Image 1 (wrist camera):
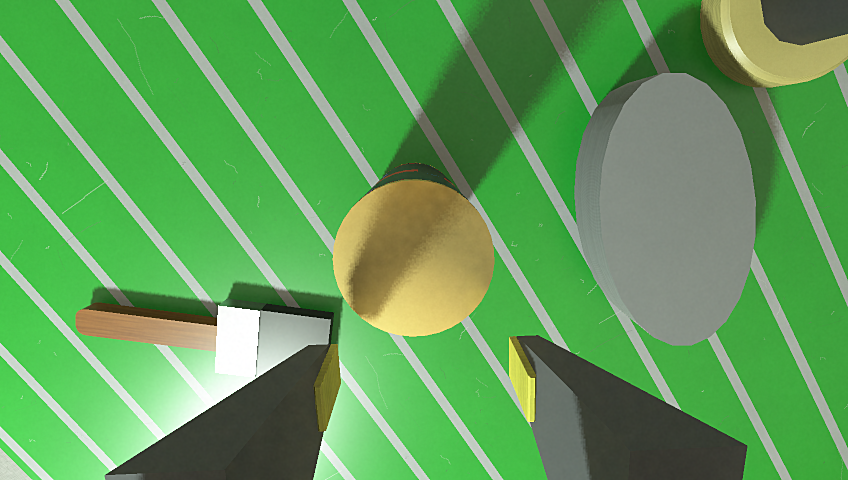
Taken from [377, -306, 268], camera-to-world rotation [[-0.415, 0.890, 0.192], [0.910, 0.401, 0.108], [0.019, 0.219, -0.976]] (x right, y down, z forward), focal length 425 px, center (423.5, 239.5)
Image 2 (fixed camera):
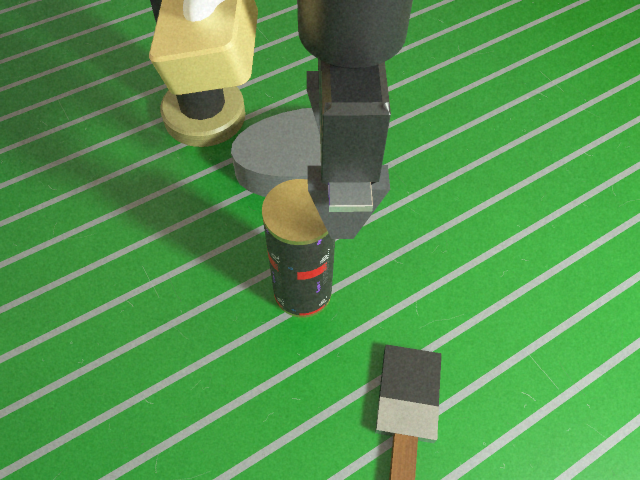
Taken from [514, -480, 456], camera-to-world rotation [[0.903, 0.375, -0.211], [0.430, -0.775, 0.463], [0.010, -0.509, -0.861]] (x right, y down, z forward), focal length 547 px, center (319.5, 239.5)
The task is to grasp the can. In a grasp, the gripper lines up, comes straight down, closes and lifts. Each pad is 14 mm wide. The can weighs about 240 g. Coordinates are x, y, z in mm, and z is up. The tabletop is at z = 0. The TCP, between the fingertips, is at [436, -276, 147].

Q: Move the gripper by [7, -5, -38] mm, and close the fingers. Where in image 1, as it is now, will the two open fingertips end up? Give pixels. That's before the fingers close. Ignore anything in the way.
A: [338, 325] and [469, 319]

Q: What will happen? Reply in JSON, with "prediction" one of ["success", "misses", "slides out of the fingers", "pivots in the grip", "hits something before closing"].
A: {"prediction": "slides out of the fingers"}
